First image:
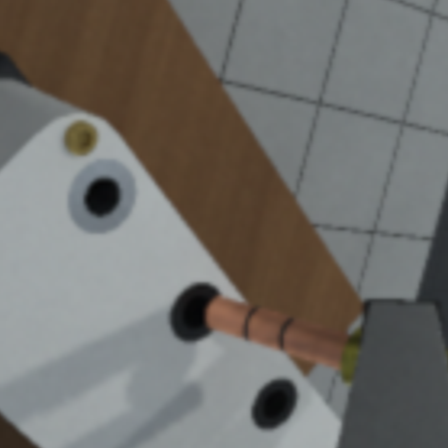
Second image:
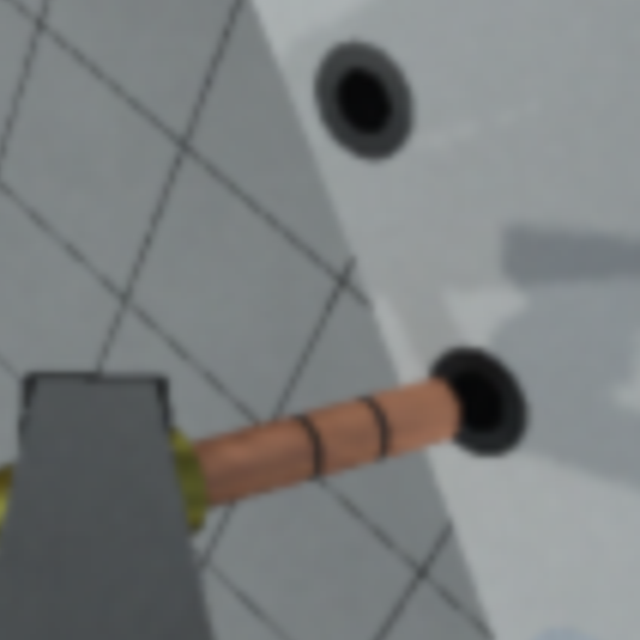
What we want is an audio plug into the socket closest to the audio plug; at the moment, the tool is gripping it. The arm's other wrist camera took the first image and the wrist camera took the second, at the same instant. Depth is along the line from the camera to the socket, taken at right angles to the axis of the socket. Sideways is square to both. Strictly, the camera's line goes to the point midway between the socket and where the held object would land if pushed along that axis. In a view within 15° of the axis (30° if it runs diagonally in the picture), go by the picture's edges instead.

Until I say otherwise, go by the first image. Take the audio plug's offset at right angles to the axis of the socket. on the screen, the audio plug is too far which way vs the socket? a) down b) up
b

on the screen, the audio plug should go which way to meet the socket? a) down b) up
a

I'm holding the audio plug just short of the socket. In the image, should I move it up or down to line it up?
down

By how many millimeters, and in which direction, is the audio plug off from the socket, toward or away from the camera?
1 mm away from the camera

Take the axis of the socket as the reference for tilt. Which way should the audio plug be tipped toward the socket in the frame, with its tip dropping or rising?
rising

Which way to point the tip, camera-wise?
Away from the camera.

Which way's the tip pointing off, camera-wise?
Toward the camera.

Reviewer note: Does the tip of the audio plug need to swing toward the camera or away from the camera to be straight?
The tip needs to swing 15° away from the camera.
